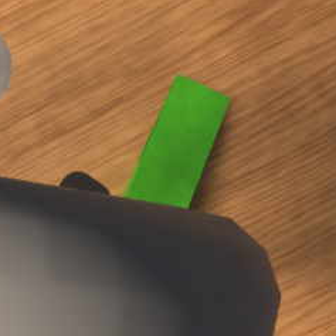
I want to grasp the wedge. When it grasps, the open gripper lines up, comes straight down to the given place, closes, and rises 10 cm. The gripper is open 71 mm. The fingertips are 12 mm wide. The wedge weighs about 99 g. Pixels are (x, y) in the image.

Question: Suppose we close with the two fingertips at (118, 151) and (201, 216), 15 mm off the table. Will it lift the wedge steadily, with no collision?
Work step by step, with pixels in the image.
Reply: Way in: clear.
The fingers overlap it by 18 mm from their tips.
Width at the pads: 43 mm
Once gripped, the pads press on it about 10° from head-on.
Weight: about 99 g
Center of mass: (161, 184), 2 mm horizontally from the middle of where it's gripped
The pads can hold that.
Answer: Yes
